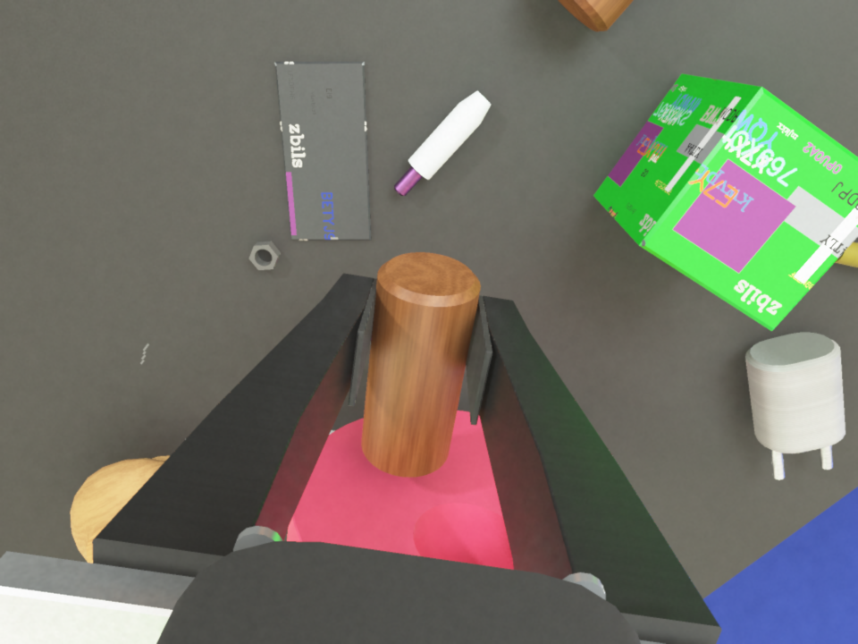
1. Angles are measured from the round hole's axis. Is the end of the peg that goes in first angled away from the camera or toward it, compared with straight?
away
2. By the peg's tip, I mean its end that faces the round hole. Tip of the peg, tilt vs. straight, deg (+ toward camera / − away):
-9.0°
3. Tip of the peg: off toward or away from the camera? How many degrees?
Away, 9.0°
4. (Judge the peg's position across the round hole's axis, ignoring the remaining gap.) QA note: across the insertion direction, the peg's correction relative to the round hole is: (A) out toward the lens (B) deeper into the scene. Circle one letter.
A
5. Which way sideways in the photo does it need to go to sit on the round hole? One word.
right
